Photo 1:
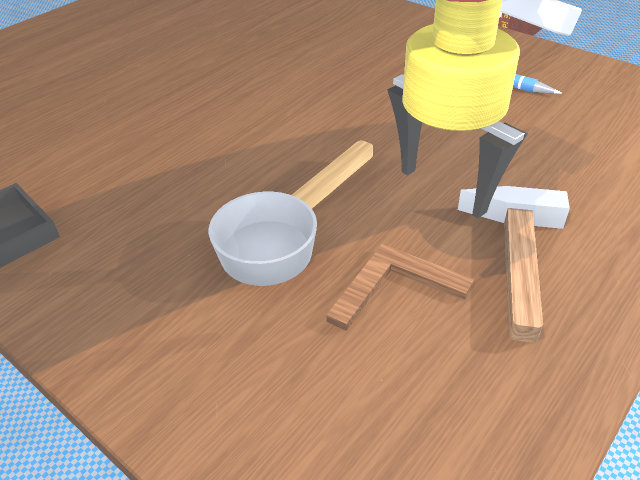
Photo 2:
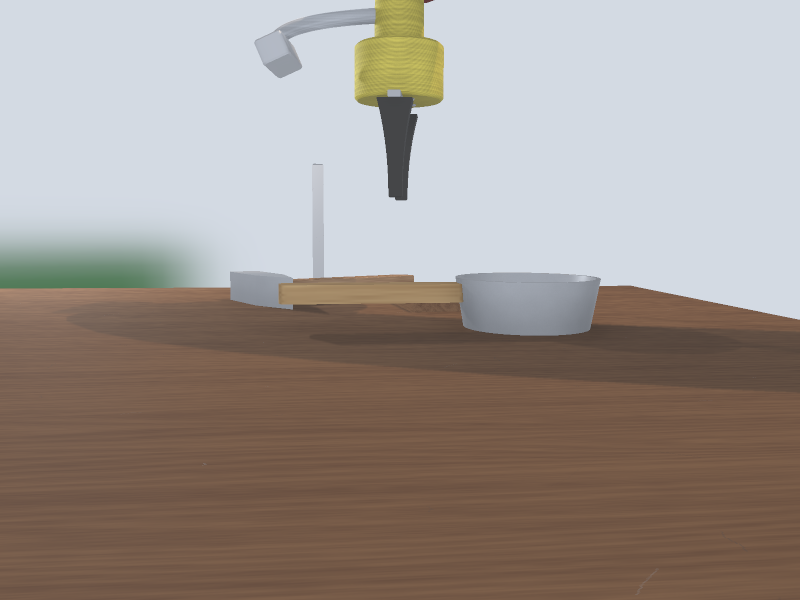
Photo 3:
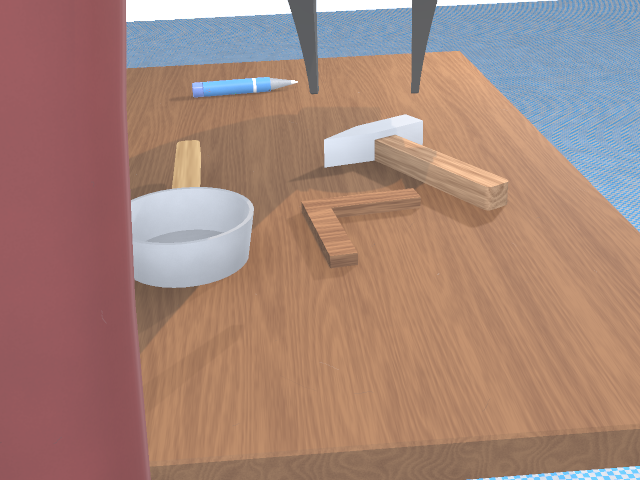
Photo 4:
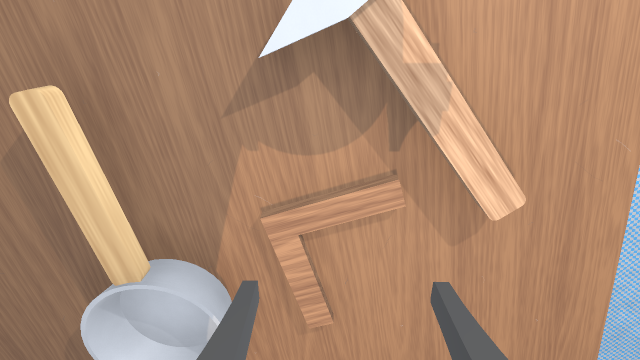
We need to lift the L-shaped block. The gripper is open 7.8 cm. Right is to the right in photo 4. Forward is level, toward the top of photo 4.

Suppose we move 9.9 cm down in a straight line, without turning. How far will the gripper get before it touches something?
About 9.3 cm
